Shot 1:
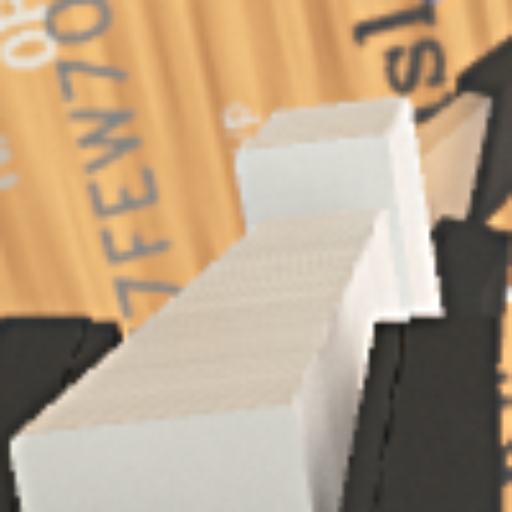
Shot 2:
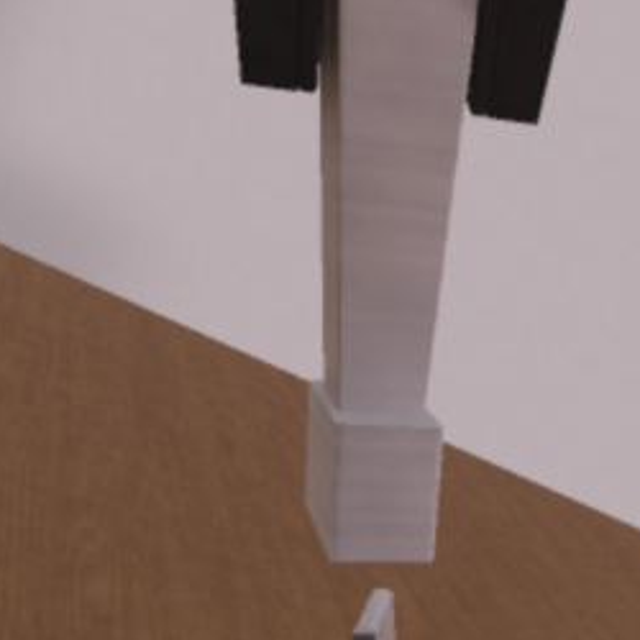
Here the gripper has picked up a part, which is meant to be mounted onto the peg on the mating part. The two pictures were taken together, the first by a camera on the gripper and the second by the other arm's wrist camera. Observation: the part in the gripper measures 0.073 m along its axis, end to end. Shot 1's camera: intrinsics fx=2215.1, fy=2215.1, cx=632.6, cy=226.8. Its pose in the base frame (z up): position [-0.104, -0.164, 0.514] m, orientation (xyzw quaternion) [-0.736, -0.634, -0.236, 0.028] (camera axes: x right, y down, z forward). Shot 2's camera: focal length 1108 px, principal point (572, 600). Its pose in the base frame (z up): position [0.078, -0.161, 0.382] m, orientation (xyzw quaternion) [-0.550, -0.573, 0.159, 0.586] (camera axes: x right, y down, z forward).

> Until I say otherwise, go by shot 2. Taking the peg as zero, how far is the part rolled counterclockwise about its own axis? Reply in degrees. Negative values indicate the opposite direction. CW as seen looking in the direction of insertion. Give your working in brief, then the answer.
Across its leading end, its midline runs from (316, 531) to (413, 531)
Matched to the peg, that would run from (316, 526) to (414, 537)
So it's rolled about 20° counterclockwise
Final answer: +20
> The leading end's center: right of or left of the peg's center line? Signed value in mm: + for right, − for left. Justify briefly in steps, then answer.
Leading end at (365, 531), peg at (372, 606)
Gap along the axis ≈ 9.1 mm
Pushed straight on, it lands at (370, 601)
Its miss has a component of 1.4 px left
Scale that way ≈ 8.23 px/mm
Offset = 1.4 / 8.23 = 0.2 mm
Final answer: -0.2
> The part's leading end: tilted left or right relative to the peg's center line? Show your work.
Leading end at (365, 531)
50 mm back along its center line: (390, 80)
If it were straight, that would be at (333, 76)
The difference has a component of 57.0 px right
At about 9.68 px/mm, that's 57.0 / 9.68 = 5.9 mm
Its tail end leans asin(5.9 / 50) = 7° that way, so its leading end points left
Final answer: Left
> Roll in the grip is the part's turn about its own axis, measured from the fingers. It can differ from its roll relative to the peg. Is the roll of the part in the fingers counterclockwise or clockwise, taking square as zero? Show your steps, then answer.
Across its leading end, its midline runs from (316, 531) to (413, 531)
Square in the fingers, that would run from (315, 529) to (414, 533)
So it's rolled about 7° counterclockwise
Final answer: Counterclockwise
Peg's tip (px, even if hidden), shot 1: (386, 231)
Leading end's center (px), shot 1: (359, 233)
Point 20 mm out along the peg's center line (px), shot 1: (327, 286)
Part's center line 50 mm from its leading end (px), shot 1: (255, 433)
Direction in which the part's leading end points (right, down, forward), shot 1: [0.01, -0.25, 0.97]
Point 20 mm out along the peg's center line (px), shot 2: (361, 446)
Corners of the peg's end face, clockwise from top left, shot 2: (374, 589), (385, 589), (369, 625), (357, 625)
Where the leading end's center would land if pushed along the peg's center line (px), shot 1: (385, 210)
